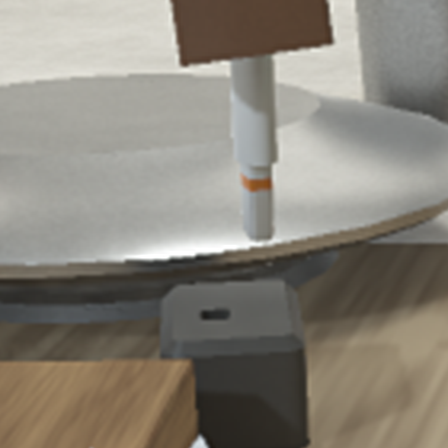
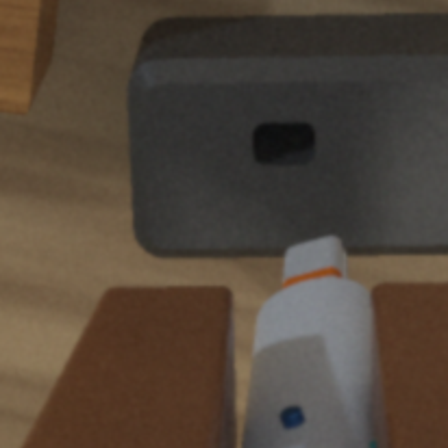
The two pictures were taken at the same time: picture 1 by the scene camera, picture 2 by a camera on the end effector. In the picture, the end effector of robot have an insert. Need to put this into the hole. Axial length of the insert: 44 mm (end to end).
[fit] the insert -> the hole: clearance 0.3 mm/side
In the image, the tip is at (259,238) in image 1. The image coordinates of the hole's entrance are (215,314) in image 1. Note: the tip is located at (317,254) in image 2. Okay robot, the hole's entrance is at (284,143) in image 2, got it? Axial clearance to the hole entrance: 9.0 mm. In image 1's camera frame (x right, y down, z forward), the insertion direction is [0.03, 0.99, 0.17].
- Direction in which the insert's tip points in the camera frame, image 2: [0.03, -0.27, 0.96]
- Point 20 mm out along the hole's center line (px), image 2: (283,241)
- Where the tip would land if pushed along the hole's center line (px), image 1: (262,307)
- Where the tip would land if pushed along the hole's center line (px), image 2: (315,210)
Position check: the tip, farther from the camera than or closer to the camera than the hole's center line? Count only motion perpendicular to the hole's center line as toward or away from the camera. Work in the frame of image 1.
Farther
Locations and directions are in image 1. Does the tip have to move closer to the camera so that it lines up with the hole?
Yes
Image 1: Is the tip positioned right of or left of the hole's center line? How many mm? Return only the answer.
Right, 6 mm
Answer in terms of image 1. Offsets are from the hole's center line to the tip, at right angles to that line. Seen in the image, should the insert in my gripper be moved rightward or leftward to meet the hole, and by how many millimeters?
Leftward, 6 mm
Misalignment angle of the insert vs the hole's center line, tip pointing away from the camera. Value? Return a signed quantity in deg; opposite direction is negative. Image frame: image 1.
2
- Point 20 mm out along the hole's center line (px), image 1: (208,159)
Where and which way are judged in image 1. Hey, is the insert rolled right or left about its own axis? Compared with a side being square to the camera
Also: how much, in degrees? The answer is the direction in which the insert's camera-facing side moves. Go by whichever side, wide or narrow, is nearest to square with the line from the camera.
Unclear from this view: somewhere between 17° left and 25° right. A closer look or another angle would help.
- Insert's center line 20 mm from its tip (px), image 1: (252,83)
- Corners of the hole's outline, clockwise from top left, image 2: (252,122), (315,121), (315,164), (253,165)
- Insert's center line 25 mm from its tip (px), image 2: (309,412)
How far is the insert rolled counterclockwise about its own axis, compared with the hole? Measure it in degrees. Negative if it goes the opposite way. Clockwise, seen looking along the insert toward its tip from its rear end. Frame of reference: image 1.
17
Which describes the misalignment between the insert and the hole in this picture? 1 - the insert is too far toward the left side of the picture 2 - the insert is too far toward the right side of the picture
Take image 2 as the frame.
2
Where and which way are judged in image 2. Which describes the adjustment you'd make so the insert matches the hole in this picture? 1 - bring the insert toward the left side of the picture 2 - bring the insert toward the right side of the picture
1
